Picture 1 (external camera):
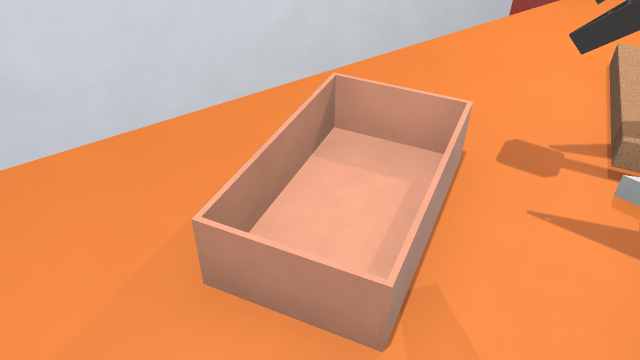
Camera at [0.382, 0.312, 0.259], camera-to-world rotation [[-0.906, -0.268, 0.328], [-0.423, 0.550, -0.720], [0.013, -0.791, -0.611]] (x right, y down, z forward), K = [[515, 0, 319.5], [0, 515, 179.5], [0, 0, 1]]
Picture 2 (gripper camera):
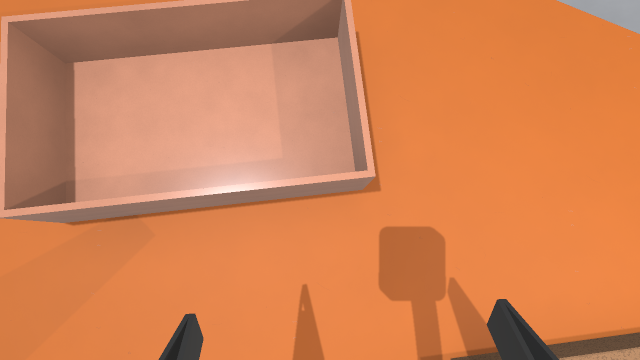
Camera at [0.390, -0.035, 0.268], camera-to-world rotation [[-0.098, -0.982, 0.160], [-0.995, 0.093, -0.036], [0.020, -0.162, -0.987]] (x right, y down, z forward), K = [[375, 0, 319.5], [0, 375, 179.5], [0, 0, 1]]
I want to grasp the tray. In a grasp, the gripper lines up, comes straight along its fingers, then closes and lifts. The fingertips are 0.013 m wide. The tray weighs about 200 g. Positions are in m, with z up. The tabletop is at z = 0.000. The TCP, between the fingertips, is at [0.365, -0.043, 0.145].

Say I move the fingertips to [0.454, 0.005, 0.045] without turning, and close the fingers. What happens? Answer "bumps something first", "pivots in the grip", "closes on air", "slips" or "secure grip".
closes on air

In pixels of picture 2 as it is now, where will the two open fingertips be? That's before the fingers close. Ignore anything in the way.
[160, 144] and [312, 139]

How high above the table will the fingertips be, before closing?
0.045 m

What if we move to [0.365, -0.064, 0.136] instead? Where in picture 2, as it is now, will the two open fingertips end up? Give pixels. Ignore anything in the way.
[269, 313] and [538, 301]

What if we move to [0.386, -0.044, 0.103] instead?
[228, 252] and [439, 243]
